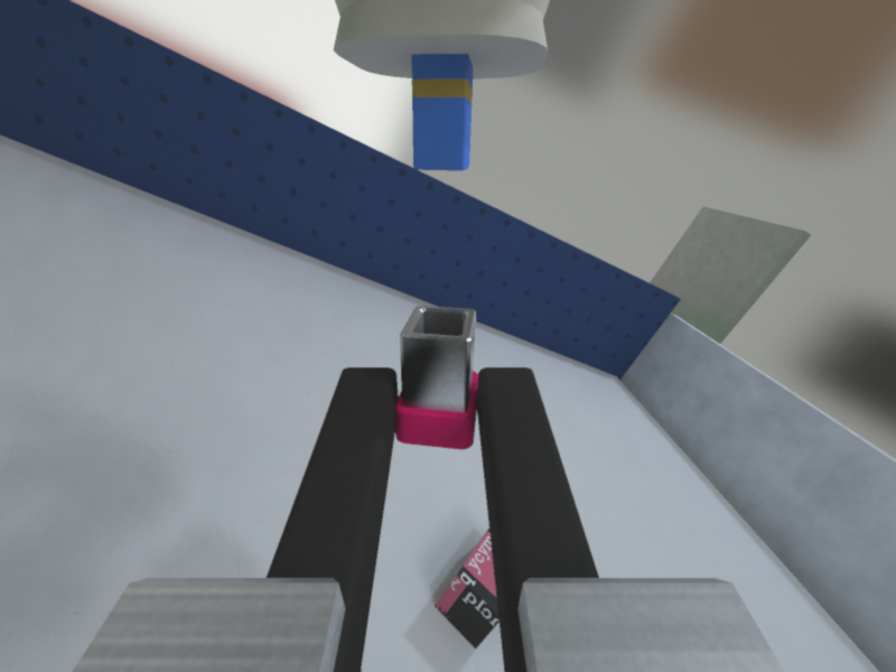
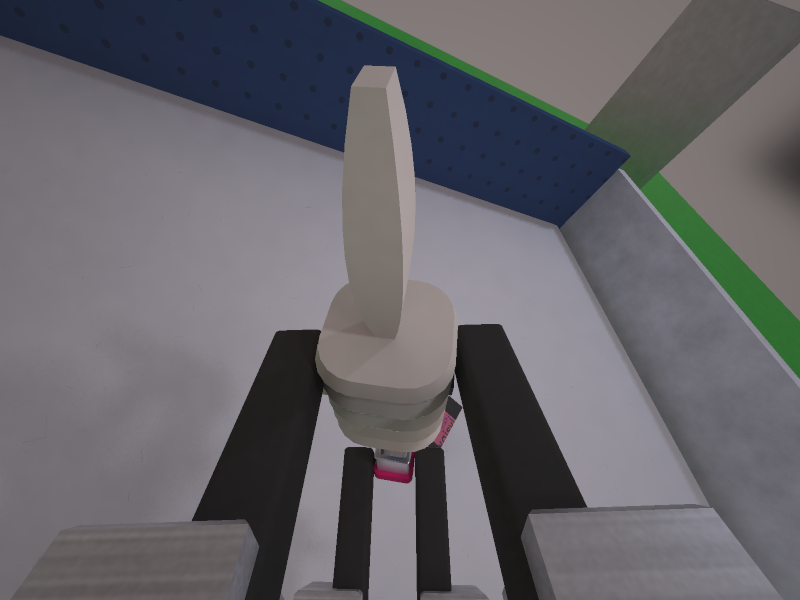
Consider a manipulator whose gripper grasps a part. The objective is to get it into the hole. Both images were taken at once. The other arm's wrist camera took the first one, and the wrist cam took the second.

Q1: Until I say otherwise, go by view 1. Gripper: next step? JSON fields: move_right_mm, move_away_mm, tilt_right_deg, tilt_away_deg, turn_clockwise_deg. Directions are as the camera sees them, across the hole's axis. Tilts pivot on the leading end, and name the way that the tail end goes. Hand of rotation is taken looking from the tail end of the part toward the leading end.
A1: {"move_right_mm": 0.0, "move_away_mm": 1.8, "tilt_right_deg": 0, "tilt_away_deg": 0, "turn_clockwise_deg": 0}
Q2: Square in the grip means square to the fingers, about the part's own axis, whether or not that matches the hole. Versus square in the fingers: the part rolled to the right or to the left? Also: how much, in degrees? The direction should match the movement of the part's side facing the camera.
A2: 10.5° left
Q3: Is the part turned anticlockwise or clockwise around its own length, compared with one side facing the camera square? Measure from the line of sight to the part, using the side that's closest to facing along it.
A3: Clockwise
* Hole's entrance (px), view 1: [440, 320]
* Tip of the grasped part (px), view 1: [443, 169]
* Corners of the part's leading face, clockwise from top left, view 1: [414, 169], [426, 167], [468, 168], [462, 170]
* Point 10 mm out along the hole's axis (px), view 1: [441, 271]
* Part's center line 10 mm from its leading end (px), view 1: [444, 98]
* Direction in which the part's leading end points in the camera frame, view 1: [-0.02, 0.91, 0.42]
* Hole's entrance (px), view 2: [394, 439]
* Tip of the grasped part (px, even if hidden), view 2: [393, 415]
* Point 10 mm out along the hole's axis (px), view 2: [394, 429]
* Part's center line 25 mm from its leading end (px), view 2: [391, 378]
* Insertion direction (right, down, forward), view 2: [0.01, 0.64, 0.77]
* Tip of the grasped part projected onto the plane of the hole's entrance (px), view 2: [394, 443]
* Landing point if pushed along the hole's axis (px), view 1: [440, 324]
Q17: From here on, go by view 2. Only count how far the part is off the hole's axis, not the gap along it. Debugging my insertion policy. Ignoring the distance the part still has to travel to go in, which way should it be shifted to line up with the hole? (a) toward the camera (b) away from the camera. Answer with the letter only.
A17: b
